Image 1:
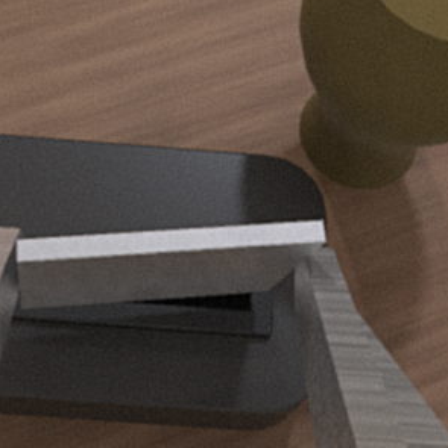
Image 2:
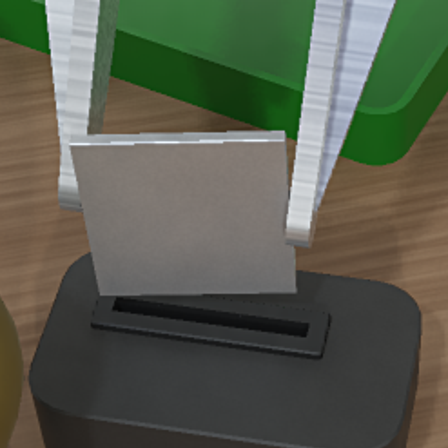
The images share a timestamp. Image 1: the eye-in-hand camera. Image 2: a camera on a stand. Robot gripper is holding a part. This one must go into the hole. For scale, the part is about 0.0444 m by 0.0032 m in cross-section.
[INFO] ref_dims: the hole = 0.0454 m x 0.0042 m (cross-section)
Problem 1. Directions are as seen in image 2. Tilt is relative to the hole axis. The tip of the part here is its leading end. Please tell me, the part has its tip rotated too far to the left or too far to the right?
Too far to the right.
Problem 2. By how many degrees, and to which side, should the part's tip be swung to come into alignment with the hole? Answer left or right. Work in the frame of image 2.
2 degrees, left
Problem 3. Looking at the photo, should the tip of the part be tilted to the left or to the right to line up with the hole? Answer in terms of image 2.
To the left.
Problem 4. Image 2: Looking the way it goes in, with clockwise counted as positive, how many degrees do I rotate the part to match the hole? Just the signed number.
+9
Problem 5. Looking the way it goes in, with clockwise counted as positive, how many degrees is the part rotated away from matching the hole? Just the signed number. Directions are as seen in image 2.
-9
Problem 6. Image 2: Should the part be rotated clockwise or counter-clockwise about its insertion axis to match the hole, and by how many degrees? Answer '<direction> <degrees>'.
clockwise 9
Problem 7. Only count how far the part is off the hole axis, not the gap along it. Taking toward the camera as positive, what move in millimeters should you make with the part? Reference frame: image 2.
2.3 mm
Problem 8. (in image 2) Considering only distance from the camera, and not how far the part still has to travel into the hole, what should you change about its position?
Move it closer to the camera
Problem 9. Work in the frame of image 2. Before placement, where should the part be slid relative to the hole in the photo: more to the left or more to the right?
It should be slid more to the right.
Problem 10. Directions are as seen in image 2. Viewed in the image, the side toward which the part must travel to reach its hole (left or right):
Right
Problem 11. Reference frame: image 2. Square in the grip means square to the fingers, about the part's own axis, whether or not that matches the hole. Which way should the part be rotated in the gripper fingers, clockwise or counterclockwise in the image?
Clockwise
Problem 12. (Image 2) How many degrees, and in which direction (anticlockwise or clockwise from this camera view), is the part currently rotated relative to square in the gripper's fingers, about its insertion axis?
9°, anticlockwise
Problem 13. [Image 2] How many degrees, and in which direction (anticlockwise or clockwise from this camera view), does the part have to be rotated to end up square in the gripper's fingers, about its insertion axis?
9°, clockwise
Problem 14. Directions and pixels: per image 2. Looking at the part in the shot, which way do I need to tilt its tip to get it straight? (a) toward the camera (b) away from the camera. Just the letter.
b
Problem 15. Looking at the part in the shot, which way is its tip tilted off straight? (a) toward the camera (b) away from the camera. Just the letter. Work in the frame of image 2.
a
